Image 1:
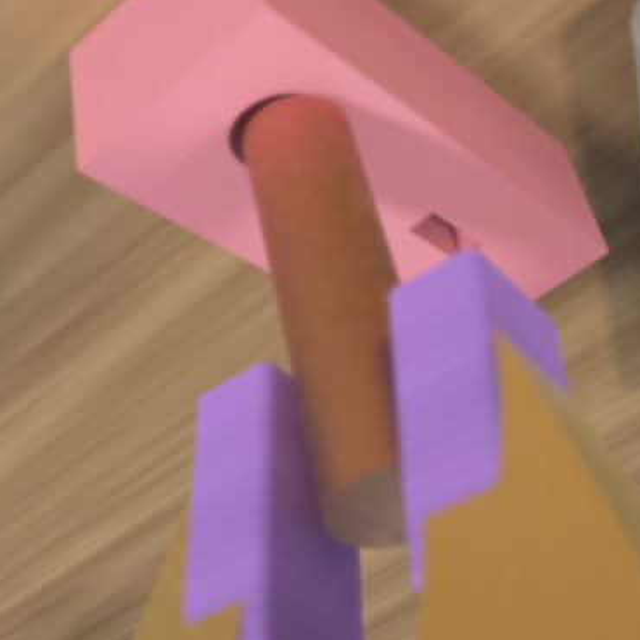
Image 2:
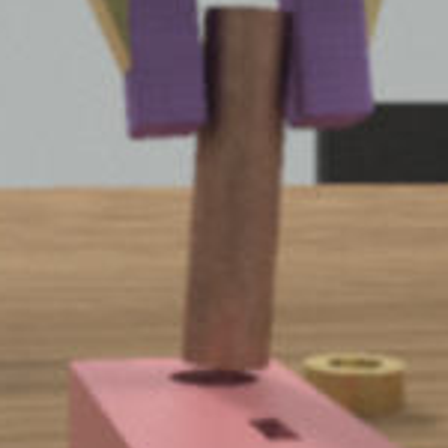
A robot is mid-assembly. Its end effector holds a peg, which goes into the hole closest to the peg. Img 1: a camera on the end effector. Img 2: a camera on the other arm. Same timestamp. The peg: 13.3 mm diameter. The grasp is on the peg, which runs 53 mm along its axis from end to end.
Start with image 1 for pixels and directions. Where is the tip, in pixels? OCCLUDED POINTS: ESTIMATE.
(297, 139)
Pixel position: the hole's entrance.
(283, 134)
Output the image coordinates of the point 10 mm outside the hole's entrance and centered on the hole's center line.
(296, 193)
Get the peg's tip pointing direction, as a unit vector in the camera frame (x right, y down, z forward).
[-0.17, -0.67, 0.72]
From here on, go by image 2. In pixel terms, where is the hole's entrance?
(213, 377)
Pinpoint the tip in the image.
(225, 364)
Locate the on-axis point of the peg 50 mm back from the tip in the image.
(247, 32)
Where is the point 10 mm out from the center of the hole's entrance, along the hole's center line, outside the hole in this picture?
(214, 312)
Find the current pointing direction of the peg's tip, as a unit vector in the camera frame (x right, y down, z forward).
[-0.06, 1.00, 0.04]
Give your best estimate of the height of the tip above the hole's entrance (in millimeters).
2.1 mm
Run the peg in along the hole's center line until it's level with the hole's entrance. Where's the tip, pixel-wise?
(225, 377)
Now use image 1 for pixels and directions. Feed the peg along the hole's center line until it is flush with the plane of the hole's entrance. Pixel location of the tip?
(294, 127)
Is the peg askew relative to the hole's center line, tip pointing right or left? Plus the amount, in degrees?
left, 1 degree
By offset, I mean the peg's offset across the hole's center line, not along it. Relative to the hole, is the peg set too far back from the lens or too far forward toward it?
Too far forward toward the lens, 0.8 mm.
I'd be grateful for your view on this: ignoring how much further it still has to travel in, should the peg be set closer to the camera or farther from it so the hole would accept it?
farther
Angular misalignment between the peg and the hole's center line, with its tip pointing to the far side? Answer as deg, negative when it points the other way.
5
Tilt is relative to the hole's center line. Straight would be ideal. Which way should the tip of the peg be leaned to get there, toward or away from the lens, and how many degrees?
Toward the lens, 5°
